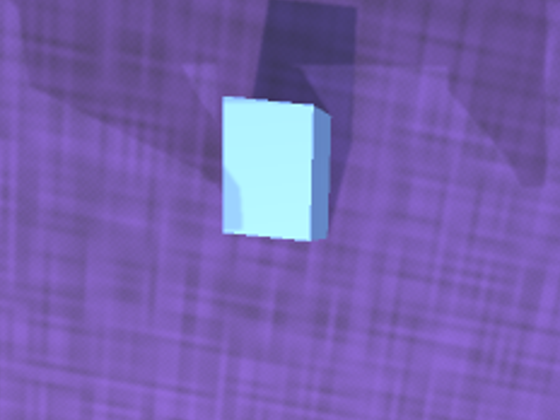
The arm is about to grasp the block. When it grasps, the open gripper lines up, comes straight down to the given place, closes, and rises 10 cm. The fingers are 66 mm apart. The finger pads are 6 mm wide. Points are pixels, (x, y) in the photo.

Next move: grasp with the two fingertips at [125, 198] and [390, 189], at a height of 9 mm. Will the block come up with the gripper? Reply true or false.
true
